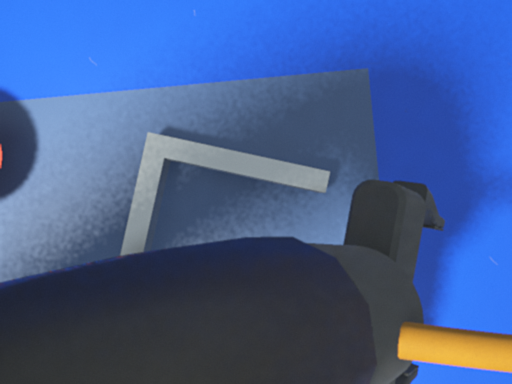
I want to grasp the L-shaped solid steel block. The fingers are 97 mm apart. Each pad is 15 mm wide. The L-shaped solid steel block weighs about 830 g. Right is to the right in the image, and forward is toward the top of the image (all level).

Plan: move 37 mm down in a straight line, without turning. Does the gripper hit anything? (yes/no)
no
